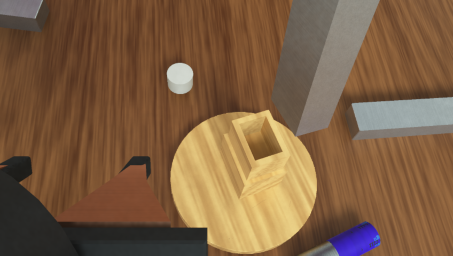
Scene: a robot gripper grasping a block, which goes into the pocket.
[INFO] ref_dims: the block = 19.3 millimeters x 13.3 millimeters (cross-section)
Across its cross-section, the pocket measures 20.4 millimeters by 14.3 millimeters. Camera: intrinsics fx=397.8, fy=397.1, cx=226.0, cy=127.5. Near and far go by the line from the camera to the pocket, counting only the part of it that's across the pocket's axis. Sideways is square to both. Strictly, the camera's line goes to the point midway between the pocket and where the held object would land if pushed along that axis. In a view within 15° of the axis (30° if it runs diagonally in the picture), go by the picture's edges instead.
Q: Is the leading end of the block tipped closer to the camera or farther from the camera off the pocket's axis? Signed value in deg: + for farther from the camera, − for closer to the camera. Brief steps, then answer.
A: Leading end at (298, 113)
30 mm back along its center line: (318, 48)
If it were straight, that would be at (323, 65)
The difference has a component of 15.7 px farther from the camera
At about 2.55 px/mm, that's 15.7 / 2.55 = 6.2 mm
Its upper end leans asin(6.2 / 30) = 12° that way, so its leading end points closer to the camera
So: -12
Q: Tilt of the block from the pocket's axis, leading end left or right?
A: right
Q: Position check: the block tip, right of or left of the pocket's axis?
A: right
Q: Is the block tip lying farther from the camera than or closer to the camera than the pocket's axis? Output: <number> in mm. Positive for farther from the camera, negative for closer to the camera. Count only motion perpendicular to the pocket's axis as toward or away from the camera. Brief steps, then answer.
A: Leading end at (298, 113), pocket at (260, 137)
Gap along the axis ≈ 45.1 mm
Pushed straight in, it lands at (274, 160)
Its miss has a component of 15.3 px closer to the camera
Scale that way ≈ 1.89 px/mm
Offset = 15.3 / 1.89 = 8.1 mm
So: -8.1
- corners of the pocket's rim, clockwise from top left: (239, 123), (265, 115), (282, 151), (255, 160)
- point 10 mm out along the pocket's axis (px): (264, 128)
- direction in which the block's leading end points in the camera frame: [-0.07, 0.65, 0.76]
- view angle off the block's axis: 45 degrees
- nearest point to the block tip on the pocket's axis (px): (280, 86)
